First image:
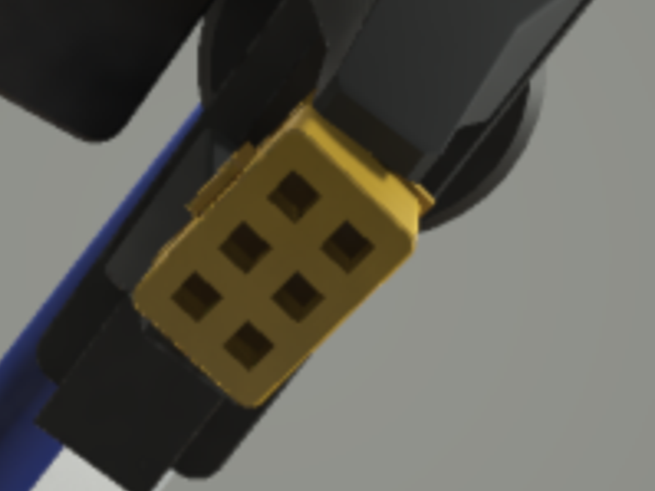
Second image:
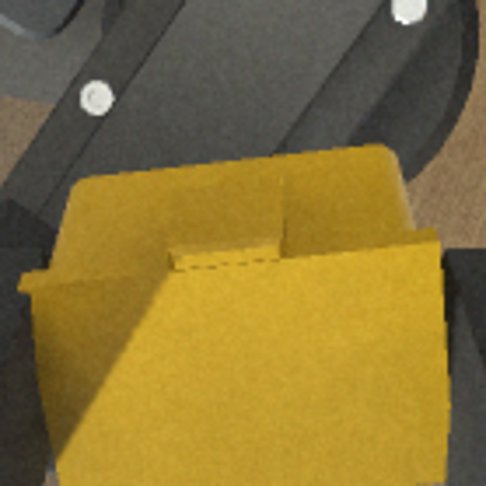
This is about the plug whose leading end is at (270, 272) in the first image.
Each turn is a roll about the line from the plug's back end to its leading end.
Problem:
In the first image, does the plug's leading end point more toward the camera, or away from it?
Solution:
toward

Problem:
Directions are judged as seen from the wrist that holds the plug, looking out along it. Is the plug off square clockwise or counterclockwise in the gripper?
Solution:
counterclockwise
